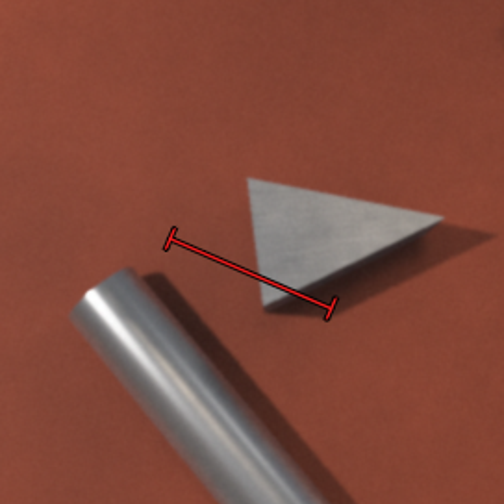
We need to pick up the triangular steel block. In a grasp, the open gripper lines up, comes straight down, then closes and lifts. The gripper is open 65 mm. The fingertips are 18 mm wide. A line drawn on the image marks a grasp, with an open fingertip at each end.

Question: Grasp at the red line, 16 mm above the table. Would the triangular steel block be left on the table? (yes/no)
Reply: yes
